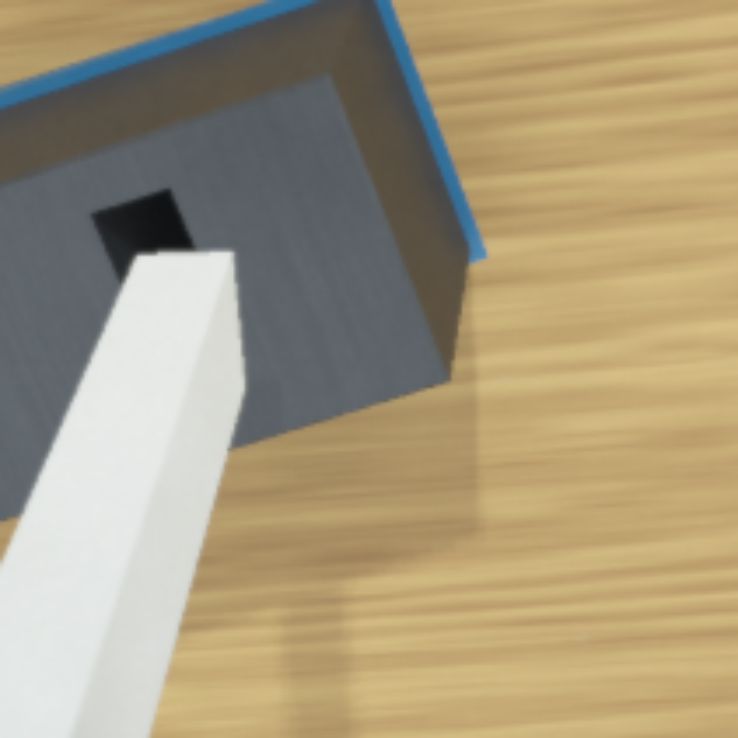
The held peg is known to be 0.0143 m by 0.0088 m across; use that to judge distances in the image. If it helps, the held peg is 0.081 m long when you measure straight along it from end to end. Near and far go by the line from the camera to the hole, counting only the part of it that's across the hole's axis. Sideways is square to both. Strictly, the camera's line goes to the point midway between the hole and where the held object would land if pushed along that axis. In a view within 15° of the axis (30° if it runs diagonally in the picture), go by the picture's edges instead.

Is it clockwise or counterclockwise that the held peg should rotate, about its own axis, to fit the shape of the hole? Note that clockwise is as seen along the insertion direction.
Counterclockwise

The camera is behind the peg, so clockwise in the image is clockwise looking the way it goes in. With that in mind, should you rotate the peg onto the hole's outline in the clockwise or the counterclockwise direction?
Rotate it in the counterclockwise direction.

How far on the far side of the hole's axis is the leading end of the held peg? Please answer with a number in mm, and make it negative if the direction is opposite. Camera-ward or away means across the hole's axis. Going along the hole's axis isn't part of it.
-6.9

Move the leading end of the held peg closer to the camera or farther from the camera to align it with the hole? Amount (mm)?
6.9 mm farther

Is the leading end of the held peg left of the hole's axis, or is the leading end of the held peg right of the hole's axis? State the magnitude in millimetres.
6.0 mm right

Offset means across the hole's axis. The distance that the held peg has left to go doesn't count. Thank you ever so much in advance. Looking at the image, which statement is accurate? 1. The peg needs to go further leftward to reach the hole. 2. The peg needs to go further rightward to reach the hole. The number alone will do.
1

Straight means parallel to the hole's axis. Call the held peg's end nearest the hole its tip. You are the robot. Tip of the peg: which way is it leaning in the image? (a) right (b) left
b

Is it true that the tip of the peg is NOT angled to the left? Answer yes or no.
no

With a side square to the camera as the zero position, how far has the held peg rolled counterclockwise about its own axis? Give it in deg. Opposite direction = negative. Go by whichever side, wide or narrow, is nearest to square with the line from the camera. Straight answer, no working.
+22

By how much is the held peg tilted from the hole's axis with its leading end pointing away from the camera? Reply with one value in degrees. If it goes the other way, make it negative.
-3

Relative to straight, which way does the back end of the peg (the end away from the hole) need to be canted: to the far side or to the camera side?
Camera side
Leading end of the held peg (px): (192, 322)
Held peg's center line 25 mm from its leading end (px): (140, 467)
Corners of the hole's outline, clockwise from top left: (89, 213), (169, 187), (221, 309), (142, 335)
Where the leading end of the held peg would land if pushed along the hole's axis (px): (234, 234)
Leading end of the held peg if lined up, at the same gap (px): (104, 352)
